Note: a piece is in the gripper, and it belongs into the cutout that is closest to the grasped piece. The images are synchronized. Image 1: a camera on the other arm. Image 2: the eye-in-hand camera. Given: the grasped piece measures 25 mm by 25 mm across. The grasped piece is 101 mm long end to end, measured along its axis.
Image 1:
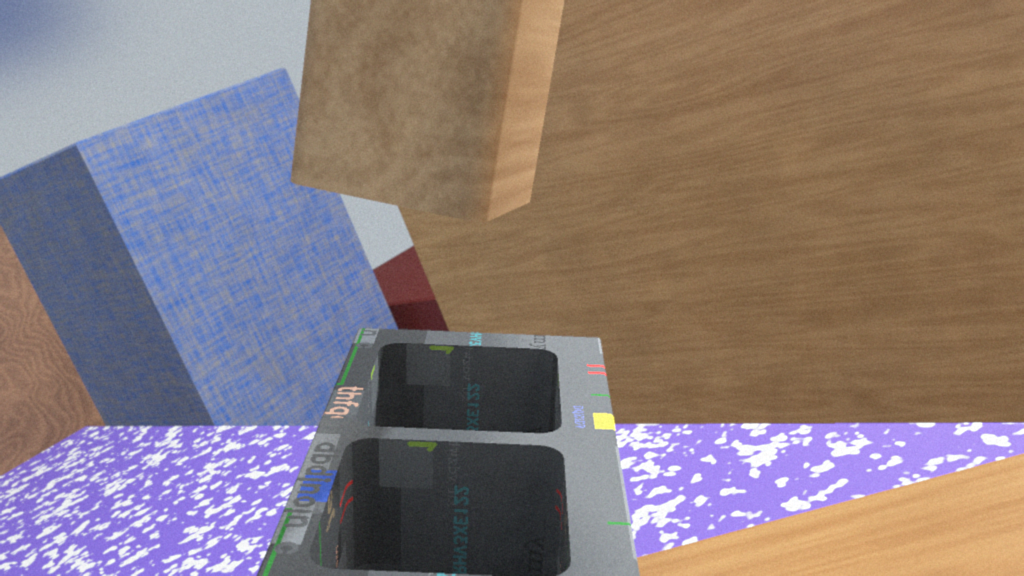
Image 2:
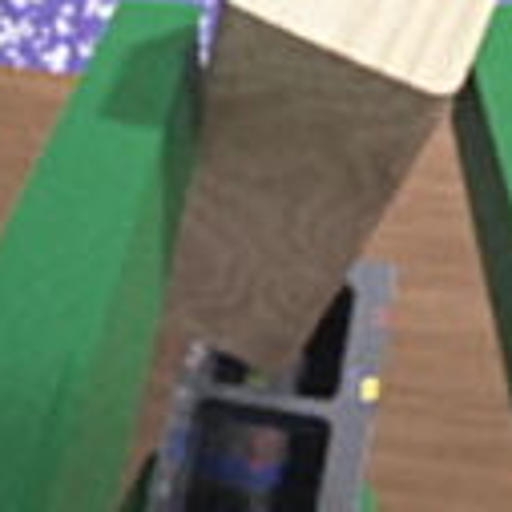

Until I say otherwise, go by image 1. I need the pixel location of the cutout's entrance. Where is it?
(464, 384)
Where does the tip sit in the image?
(417, 191)
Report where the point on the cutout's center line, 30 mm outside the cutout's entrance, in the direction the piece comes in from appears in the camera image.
(469, 168)
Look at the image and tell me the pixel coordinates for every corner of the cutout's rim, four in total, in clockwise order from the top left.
(381, 342), (557, 349), (562, 434), (352, 425)
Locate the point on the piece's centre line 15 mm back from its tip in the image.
(434, 73)
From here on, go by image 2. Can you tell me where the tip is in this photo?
(246, 290)
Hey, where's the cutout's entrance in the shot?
(281, 332)
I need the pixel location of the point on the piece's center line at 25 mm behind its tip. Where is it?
(267, 239)
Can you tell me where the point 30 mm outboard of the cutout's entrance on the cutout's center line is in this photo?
(284, 297)
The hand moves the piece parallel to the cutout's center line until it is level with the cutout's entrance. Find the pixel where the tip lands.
(248, 321)
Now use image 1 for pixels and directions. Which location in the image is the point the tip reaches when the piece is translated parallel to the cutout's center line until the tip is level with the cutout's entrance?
(416, 379)
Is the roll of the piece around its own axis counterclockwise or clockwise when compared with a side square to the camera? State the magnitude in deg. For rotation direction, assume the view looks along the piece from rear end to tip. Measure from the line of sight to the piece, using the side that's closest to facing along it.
19° clockwise
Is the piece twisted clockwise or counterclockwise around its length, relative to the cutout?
clockwise
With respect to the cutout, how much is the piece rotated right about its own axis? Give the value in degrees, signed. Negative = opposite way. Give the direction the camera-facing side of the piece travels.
-15
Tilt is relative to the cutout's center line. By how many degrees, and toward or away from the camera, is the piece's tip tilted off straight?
6 degrees, toward the camera.
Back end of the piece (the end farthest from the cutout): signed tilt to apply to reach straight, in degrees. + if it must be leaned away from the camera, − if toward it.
-6°
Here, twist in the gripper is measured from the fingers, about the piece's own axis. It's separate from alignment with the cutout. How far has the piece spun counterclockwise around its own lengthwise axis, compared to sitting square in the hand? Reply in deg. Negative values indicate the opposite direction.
-23
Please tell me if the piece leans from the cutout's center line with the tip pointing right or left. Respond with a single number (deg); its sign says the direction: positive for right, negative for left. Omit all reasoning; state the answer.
-8
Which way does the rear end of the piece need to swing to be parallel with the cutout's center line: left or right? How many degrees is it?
8° left
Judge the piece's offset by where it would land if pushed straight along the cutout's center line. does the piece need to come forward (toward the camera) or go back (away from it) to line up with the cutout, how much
forward, 1.4 mm
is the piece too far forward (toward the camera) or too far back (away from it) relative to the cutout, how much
too far back, 1.4 mm
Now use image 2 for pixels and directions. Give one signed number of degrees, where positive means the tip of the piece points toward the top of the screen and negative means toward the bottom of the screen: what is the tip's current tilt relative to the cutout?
-5
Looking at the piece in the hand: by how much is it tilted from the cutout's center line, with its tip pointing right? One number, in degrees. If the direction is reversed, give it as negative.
-8
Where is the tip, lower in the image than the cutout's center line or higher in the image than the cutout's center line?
higher
